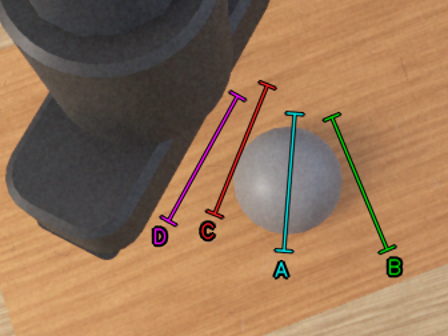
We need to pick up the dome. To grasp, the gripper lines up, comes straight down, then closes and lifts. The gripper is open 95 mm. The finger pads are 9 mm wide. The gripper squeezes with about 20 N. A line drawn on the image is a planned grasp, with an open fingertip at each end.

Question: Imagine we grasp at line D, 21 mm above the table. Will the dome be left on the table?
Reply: Yes
